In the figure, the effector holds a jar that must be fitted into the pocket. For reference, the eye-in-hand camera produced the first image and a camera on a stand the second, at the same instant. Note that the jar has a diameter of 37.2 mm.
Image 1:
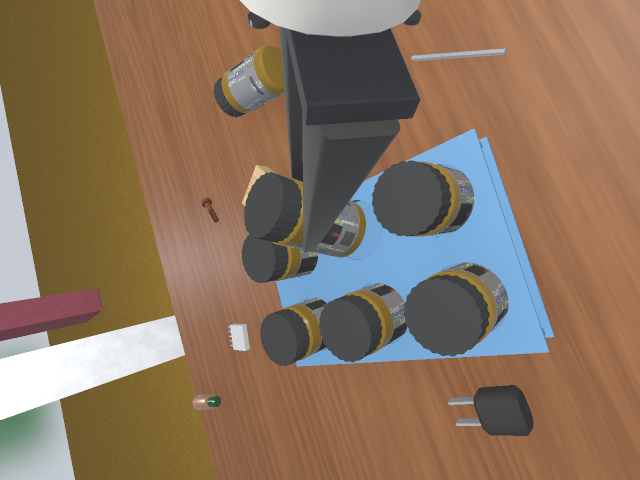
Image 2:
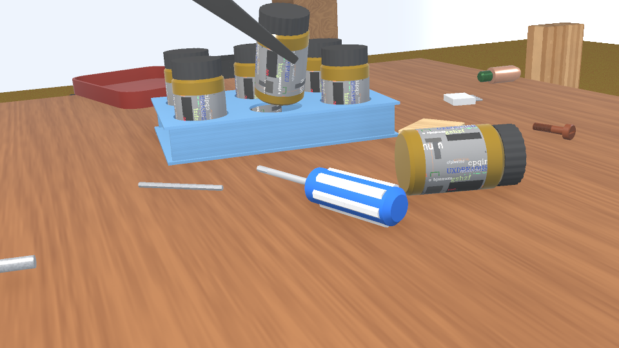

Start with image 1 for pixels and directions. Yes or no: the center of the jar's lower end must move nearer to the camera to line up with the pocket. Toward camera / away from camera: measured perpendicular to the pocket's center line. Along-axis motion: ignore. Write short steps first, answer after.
Image 1: leading end at [345, 229], pocket at [356, 230]
Image 2: leading end at [279, 95], pocket at [275, 106]
Let g be the gap along the axis, d the offset away from image 1's camera, and s the offset downward in image 1
s ≈ -1.0 mm
In image 1 it looks 7.1 mm out along the axis: 0.55 g + 0.83 d = 7.1
In image 2 it looks 8.1 mm out along the axis: 0.98 g + 0.2 s = 8.1
Solving: g = 8.5 mm, d = 2.9 mm
Answer: yes
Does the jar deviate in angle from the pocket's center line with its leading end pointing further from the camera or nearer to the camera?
nearer
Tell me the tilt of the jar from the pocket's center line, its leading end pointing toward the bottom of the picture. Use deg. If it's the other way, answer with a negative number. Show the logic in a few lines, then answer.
Leading end at [345, 229]
50 mm back along its center line: [285, 211]
If it were straight, that would be at [291, 234]
The difference has a component of 23.0 px toward the top of the picture
At about 1.84 px/mm, that's 23.0 / 1.84 = 12.5 mm
Its rear end leans asin(12.5 / 50) = 14° that way, so its leading end points toward the bottom of the picture
Answer: 14
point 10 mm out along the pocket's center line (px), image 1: [347, 231]
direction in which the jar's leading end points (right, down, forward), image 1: [0.71, 0.17, 0.68]
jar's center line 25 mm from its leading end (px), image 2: [281, 64]
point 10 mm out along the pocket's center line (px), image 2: [274, 93]
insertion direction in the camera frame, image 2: [0.04, 0.95, 0.31]
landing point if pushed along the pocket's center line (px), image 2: [279, 106]
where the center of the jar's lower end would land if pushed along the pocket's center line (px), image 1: [352, 229]
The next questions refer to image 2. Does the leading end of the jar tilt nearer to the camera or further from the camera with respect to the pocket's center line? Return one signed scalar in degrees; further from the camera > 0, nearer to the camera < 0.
14
